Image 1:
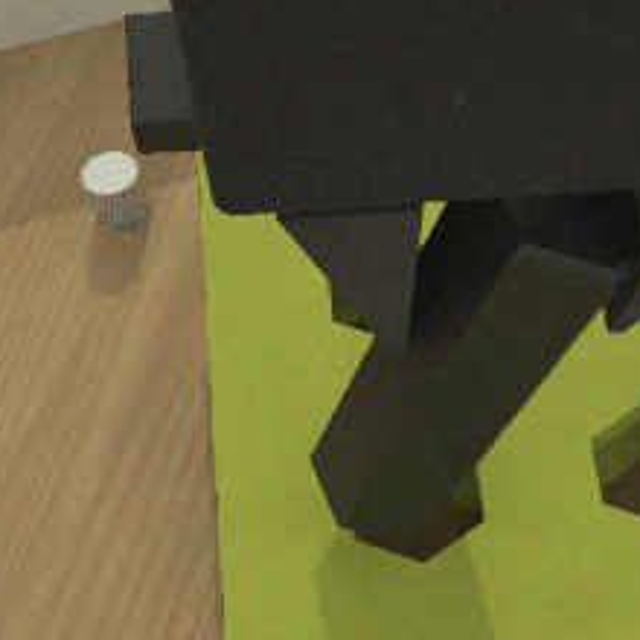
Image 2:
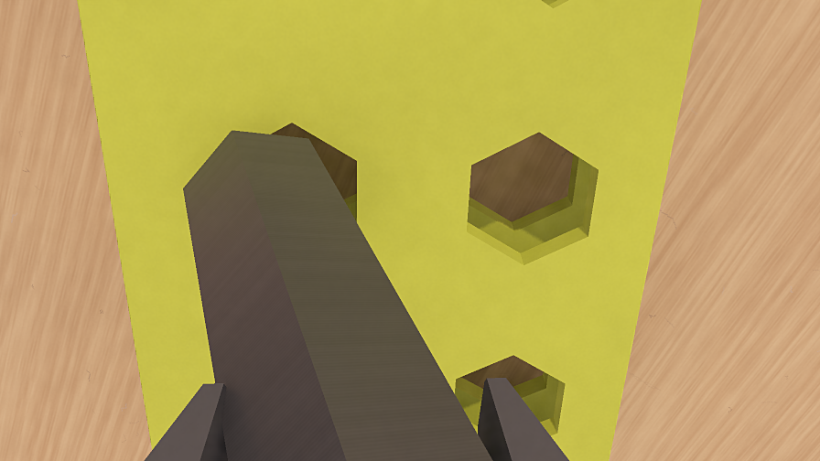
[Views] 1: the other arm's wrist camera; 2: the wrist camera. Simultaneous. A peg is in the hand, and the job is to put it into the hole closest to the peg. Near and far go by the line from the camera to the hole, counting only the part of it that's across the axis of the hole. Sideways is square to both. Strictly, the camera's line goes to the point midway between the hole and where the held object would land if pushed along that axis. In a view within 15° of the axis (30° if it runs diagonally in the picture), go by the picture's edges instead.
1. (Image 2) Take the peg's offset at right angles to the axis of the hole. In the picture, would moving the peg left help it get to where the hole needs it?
No

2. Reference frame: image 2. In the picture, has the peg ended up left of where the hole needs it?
Yes

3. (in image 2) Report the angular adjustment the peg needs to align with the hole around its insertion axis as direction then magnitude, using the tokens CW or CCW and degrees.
CW 18

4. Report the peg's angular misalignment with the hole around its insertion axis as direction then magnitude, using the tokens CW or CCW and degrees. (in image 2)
CCW 18

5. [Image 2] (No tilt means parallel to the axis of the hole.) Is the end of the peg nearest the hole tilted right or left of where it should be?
left
